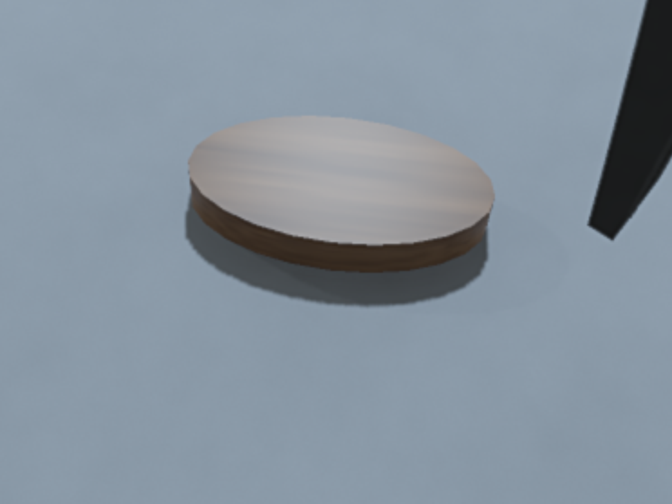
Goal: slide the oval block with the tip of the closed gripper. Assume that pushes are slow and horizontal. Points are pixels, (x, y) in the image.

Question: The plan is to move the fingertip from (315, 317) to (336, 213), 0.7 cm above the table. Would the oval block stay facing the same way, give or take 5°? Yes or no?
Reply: Yes
